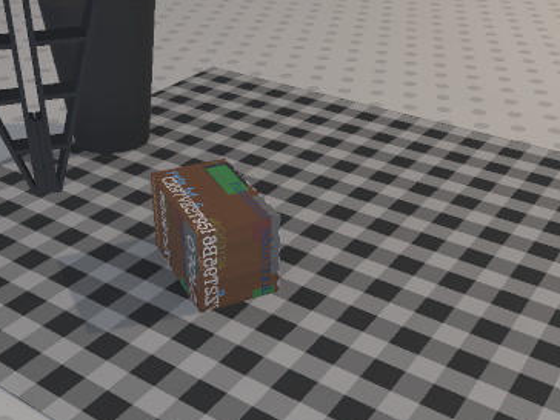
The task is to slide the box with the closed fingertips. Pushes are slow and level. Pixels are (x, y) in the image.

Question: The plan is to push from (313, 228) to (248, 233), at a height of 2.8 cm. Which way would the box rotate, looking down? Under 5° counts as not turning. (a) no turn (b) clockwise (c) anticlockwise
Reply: b

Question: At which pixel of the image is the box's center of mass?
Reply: (213, 231)

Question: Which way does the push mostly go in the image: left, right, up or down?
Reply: left
